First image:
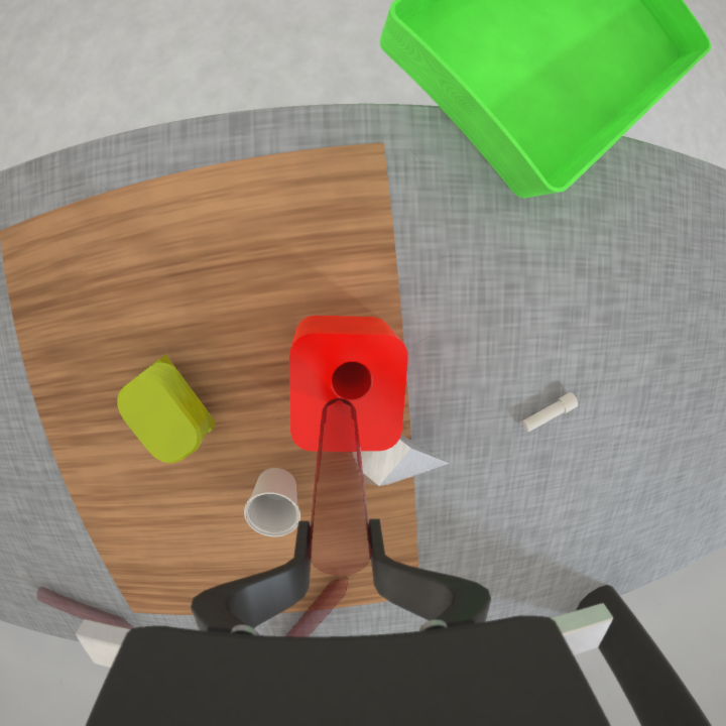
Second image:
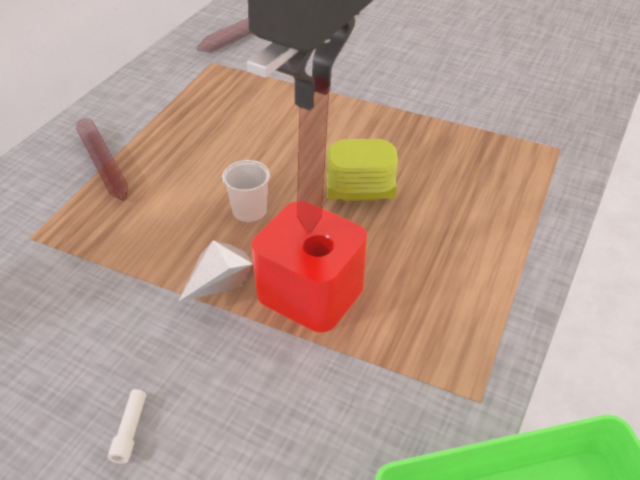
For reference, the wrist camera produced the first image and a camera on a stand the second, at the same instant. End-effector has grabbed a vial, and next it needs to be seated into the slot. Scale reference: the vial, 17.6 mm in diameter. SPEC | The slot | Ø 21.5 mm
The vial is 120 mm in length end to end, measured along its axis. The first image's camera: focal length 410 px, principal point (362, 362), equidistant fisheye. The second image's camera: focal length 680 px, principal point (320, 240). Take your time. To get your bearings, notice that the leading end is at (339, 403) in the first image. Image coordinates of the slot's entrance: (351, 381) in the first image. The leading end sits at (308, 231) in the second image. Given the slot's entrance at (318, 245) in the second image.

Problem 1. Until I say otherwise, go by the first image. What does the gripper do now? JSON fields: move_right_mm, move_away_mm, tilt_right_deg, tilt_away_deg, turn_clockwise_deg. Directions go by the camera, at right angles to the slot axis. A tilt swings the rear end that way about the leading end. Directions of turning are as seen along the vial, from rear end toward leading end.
{"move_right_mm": 8.8, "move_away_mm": -10.7, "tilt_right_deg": 2, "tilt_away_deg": 2, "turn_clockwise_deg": 0}
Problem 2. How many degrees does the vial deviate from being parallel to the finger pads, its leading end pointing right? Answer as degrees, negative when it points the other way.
0.0
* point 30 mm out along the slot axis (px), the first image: (356, 402)
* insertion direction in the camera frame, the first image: [-0.10, -0.28, 0.96]
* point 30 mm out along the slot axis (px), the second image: (317, 214)
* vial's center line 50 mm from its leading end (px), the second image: (310, 176)
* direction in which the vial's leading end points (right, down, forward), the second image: [-0.04, 0.72, 0.70]
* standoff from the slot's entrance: 1.7 mm
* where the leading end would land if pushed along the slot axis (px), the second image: (308, 232)
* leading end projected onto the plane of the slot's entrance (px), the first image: (338, 402)
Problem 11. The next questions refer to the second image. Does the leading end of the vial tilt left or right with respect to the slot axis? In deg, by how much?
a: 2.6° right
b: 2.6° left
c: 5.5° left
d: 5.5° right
b
